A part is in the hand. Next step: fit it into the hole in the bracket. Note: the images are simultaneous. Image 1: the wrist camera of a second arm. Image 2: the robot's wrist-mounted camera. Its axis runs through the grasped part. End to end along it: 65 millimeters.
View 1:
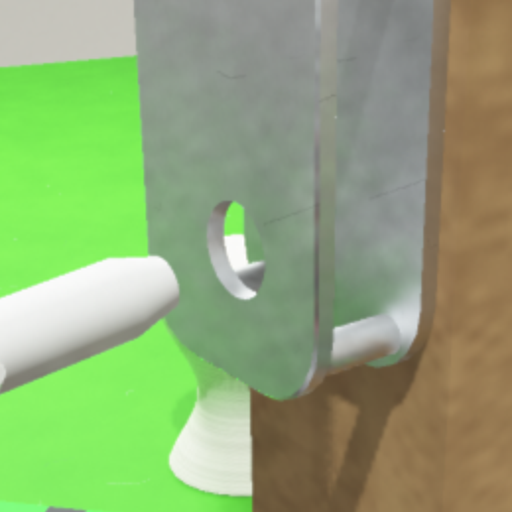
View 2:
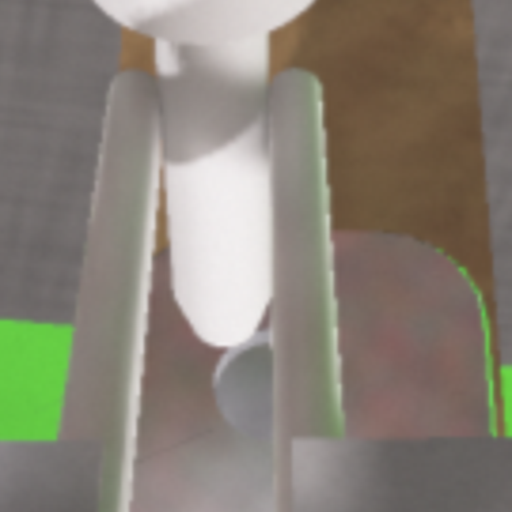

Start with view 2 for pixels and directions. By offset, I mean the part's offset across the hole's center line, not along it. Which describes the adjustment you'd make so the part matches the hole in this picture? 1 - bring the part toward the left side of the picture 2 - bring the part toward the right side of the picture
2
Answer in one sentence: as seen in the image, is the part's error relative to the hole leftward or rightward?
Its error is leftward.
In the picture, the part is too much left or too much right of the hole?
Too much left
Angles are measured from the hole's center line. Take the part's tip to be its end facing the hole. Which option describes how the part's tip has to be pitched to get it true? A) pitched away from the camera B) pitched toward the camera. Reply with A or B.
A
